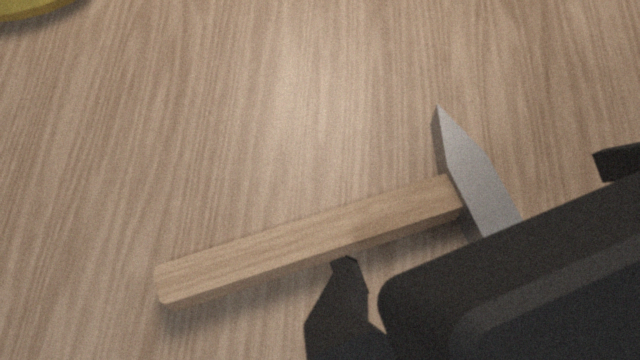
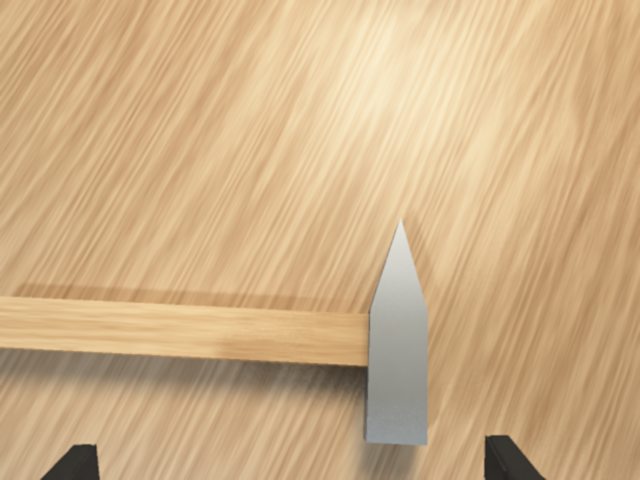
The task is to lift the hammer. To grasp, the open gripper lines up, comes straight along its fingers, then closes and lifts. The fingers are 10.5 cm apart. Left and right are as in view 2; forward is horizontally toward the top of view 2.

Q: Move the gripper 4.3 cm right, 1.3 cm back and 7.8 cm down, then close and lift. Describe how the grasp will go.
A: The fingers miss it, and close on air.
